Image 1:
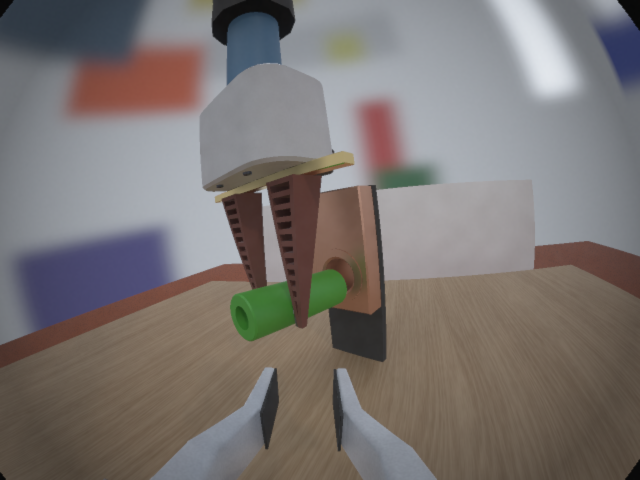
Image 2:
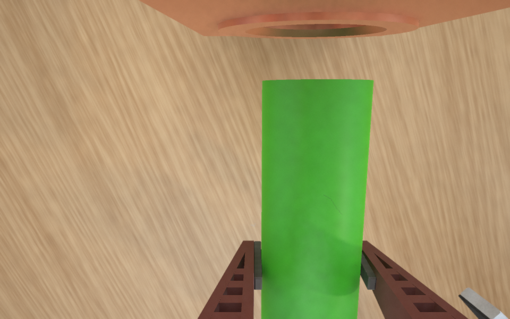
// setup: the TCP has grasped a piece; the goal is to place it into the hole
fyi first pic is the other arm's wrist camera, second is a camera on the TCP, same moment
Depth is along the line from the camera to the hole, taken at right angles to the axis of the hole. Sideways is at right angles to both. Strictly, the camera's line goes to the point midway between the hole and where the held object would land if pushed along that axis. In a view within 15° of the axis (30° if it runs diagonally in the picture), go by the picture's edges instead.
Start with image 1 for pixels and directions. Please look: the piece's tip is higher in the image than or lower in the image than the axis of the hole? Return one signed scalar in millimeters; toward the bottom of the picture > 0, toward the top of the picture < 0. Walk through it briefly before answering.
Leading end at (331, 287), hole at (337, 276)
Gap along the axis ≈ 12.4 mm
Pushed straight in, it lands at (340, 282)
Its miss has a component of 7.2 px toward the bottom of the picture
Scale that way ≈ 1.14 px/mm
Offset = 7.2 / 1.14 = 6.3 mm
Answer: 6.3
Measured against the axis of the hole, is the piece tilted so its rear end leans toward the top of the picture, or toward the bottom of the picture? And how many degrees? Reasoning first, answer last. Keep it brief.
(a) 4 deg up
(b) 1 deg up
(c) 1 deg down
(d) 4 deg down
Leading end at (331, 287)
50 mm back along its center line: (287, 303)
If it were straight, that would be at (287, 308)
The difference has a component of 4.7 px toward the top of the picture
At about 1.43 px/mm, that's 4.7 / 1.43 = 3.3 mm
Its rear end leans asin(3.3 / 50) = 4° that way, so its leading end points toward the bottom of the picture
Answer: a
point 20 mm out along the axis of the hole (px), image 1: (323, 282)
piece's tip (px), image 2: (316, 80)
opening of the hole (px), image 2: (313, 31)
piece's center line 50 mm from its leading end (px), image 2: (310, 245)
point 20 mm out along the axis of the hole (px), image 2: (310, 110)
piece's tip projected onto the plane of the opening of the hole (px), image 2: (318, 33)
